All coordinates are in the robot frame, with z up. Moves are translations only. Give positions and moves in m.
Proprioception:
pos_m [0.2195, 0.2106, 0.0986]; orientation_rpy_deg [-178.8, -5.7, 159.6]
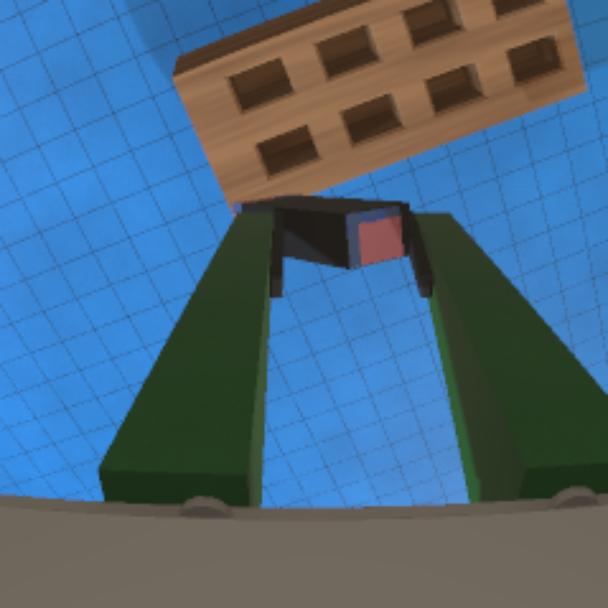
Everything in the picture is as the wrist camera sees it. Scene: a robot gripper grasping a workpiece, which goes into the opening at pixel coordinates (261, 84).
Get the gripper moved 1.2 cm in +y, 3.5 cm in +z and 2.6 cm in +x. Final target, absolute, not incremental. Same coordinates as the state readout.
[0.2455, 0.2226, 0.1336]
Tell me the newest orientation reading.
[-178.8, -5.7, 159.6]
